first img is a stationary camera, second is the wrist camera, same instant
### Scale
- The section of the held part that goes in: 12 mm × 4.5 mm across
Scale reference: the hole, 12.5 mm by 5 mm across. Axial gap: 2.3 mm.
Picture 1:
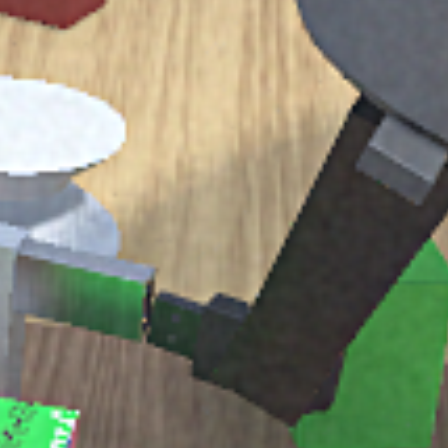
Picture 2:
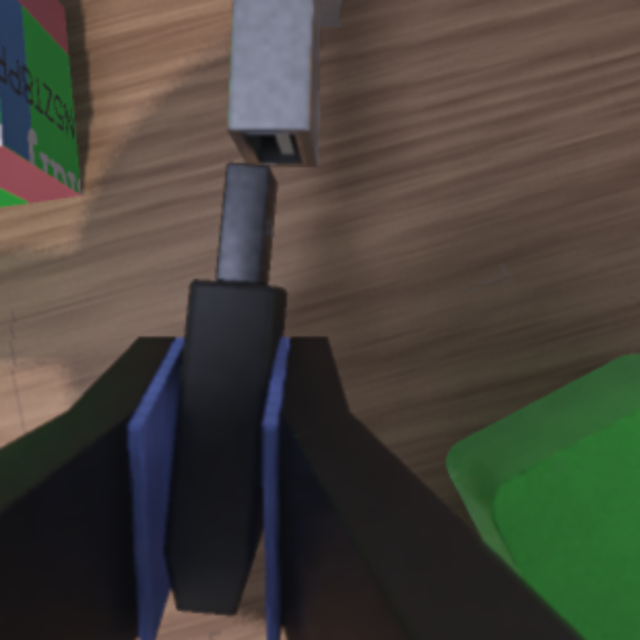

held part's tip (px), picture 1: [153, 316]
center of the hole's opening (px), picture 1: [147, 305]
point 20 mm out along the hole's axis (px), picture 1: [232, 325]
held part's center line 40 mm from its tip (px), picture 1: [320, 376]
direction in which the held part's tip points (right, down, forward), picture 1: [-0.91, -0.31, 0.29]
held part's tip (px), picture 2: [253, 172]
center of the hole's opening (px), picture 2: [275, 149]
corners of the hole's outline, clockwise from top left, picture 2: [244, 133], [294, 133], [303, 163], [259, 163]
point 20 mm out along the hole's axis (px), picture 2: [269, 338]
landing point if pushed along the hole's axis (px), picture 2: [254, 151]
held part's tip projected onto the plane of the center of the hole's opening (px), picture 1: [143, 314]
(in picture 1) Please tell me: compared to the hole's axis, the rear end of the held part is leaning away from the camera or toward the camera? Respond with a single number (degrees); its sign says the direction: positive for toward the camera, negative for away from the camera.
1
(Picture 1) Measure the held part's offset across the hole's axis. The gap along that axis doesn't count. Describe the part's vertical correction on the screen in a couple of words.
Move it up
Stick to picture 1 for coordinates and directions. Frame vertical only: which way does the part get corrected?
Toward the top
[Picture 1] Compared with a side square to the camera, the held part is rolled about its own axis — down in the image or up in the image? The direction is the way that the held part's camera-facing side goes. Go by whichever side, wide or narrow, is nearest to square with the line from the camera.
down
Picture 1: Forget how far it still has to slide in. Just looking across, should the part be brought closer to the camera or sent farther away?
farther away
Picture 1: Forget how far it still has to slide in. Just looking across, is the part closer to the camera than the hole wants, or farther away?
closer
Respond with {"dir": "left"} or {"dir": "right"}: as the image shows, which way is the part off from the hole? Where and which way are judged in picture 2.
{"dir": "left"}
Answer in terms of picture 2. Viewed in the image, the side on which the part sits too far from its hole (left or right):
Left
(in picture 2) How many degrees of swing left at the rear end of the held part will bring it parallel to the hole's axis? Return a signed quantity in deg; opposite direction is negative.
-3
